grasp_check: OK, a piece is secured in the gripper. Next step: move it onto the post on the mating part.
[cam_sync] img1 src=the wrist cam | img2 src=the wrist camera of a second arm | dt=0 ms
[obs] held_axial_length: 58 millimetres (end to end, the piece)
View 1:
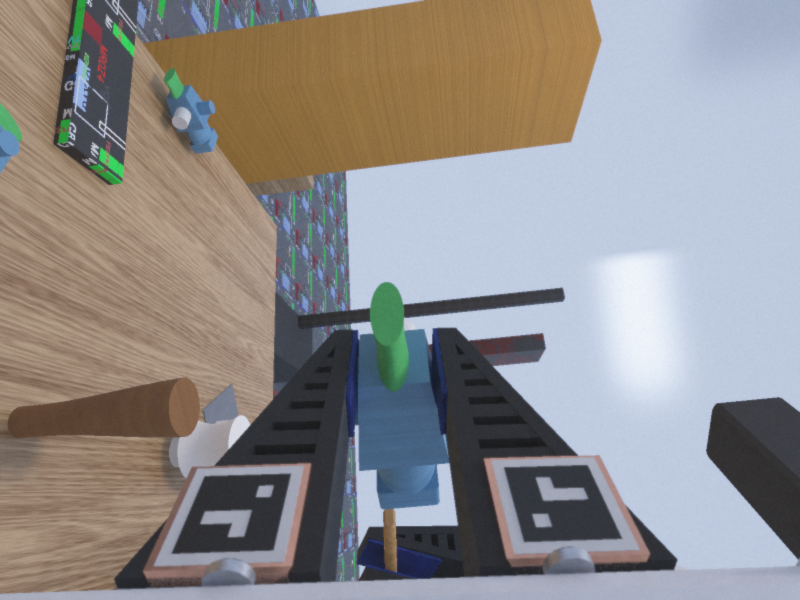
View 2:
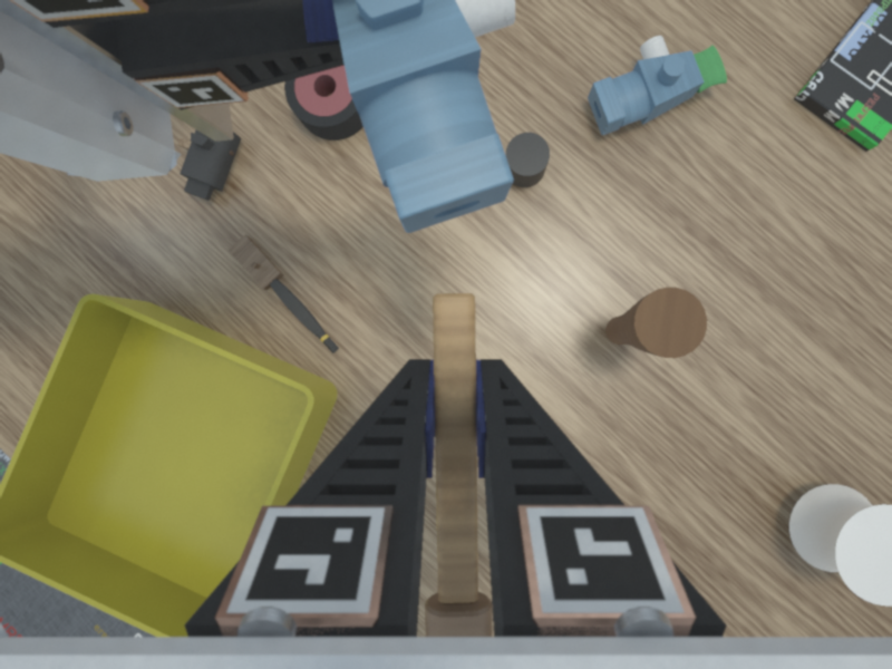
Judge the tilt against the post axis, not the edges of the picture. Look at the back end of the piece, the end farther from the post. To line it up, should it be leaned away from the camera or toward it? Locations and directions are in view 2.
Toward it
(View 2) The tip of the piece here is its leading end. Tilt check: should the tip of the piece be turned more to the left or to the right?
left
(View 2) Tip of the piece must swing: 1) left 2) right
1
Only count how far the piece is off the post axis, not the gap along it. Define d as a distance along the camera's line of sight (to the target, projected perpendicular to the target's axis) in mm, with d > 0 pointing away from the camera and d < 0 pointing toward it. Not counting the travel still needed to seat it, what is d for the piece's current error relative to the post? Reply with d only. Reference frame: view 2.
-5.4
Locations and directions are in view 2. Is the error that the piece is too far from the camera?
No
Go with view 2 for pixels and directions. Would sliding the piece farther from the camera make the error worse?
No
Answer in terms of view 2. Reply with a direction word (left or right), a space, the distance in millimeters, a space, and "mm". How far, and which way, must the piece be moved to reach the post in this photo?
left 0.7 mm
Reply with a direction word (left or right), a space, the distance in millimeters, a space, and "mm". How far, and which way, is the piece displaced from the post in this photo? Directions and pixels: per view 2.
right 0.7 mm
